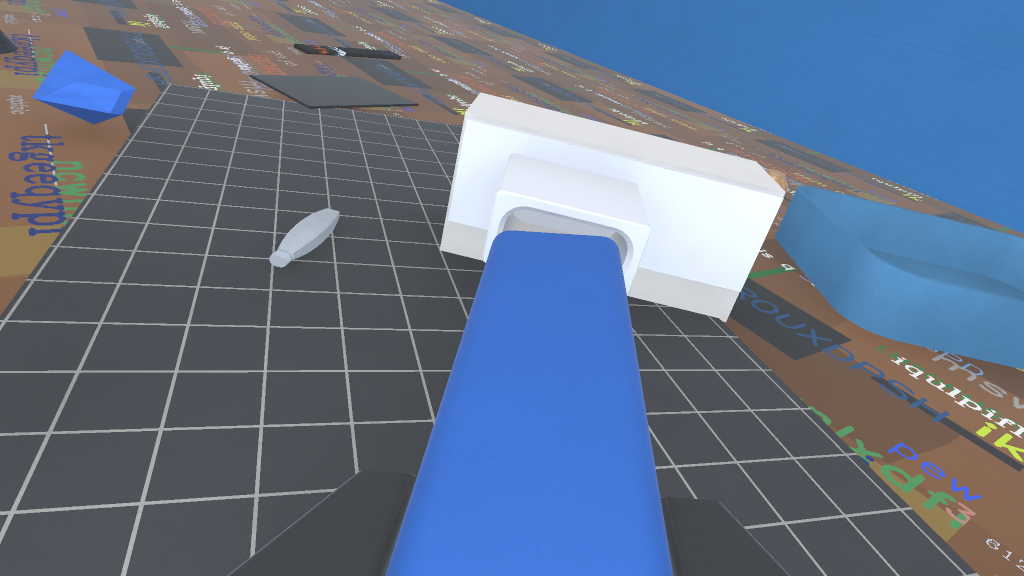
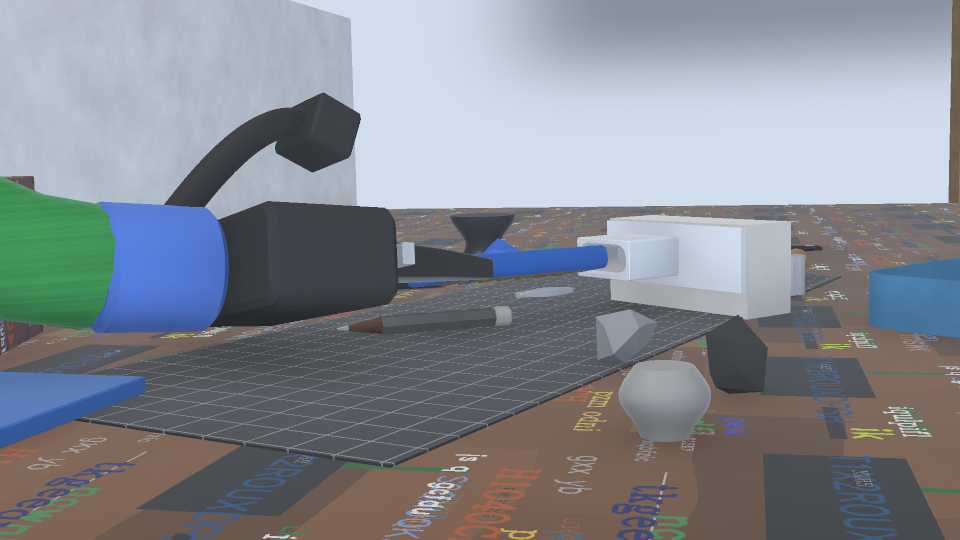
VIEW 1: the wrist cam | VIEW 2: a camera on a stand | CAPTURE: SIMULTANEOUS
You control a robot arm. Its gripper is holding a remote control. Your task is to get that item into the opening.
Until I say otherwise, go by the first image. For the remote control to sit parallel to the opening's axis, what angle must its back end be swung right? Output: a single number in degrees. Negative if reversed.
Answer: 0
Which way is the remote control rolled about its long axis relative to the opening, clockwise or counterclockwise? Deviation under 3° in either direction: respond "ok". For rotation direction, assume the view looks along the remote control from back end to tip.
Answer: counterclockwise
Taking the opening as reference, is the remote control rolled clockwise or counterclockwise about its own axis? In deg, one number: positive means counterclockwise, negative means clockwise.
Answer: 11
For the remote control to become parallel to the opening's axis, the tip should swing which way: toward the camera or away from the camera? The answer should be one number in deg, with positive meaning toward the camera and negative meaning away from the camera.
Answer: 1
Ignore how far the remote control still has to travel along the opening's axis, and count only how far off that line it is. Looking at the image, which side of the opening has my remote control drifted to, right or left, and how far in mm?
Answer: Left, 2.4 mm
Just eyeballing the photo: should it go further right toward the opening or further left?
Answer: It should go further right.
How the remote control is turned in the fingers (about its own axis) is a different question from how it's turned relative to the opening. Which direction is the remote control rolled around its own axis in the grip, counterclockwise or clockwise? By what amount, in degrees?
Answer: 0°
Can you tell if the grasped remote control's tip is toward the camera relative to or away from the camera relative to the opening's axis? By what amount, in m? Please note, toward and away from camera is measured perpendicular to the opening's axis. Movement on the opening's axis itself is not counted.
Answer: 0.0007 m toward
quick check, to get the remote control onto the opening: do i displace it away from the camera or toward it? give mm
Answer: away from the camera, 0.7 mm
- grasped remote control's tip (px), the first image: (554, 255)
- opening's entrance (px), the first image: (564, 245)
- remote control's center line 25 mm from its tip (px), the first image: (551, 301)
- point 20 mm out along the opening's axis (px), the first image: (563, 279)
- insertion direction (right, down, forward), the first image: [0.09, -0.46, 0.88]
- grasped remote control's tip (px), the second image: (587, 259)
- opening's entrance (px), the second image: (602, 258)
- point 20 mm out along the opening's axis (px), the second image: (574, 261)
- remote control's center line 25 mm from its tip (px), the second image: (552, 262)
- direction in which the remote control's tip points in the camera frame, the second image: [0.81, -0.07, 0.59]
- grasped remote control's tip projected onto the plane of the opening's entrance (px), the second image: (599, 258)
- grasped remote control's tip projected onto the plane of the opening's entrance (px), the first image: (555, 242)
